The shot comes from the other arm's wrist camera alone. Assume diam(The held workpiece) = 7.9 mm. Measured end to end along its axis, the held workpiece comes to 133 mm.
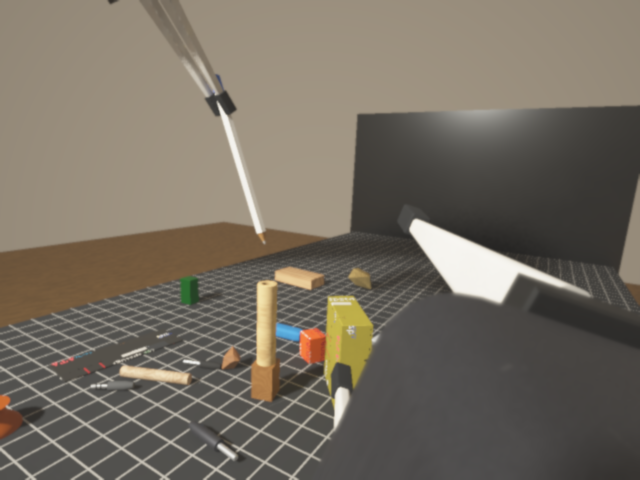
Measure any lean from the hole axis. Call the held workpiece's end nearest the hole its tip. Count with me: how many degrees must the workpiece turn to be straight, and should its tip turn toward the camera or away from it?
7 degrees, away from the camera.

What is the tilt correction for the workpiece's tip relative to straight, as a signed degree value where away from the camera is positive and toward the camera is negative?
+7°

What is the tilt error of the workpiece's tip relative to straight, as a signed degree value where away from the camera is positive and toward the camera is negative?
-7°

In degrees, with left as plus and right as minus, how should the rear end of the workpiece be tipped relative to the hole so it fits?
-17°

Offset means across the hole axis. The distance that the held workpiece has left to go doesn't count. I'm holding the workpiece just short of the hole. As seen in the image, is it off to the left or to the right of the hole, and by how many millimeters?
To the left, 3 mm

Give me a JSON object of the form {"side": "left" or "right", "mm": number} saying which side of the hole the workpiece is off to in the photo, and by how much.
{"side": "left", "mm": 3}

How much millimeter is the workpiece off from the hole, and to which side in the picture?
3 mm to the left
